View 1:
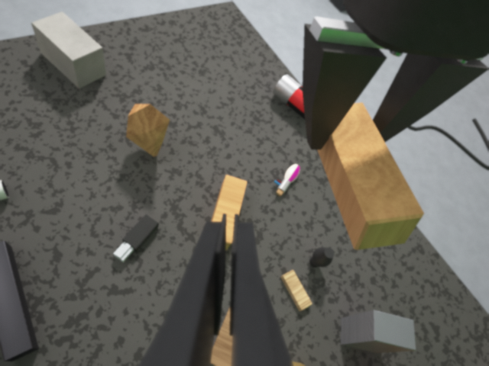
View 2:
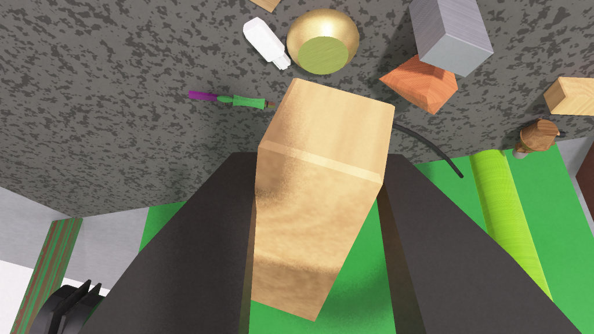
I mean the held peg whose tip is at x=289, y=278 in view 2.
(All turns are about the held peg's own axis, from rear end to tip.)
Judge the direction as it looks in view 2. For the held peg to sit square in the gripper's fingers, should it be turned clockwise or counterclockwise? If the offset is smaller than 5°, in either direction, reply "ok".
Counterclockwise
